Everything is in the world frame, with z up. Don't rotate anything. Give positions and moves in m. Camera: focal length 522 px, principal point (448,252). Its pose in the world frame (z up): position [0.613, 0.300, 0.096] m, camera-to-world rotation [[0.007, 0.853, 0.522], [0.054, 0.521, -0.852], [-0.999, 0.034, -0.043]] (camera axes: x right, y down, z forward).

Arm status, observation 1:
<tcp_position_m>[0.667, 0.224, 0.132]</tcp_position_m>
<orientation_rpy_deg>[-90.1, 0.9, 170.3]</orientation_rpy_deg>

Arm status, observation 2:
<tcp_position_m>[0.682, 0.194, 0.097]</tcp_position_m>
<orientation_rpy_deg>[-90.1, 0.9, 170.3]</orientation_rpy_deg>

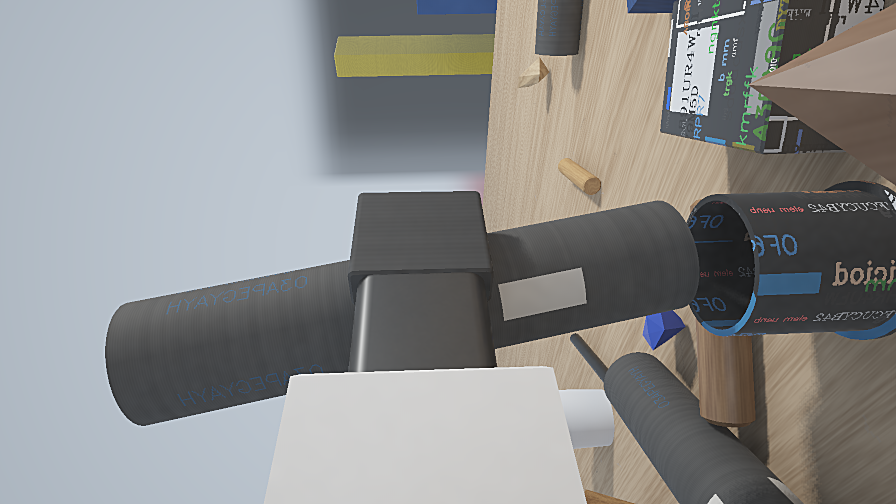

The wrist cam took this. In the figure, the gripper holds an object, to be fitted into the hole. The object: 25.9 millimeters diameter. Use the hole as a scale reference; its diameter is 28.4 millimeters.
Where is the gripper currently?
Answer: [0.682, 0.194, 0.097]
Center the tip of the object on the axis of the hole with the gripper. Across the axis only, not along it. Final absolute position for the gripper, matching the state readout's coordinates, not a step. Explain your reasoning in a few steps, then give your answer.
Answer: Now at [0.682, 0.194, 0.097]
Move by [-0.002, 0.008, 0.000]
x: 0.682 - 0.002 = 0.680
y: 0.194 + 0.008 = 0.202
z: 0.097 + 0.000 = 0.097
=> [0.680, 0.202, 0.097]
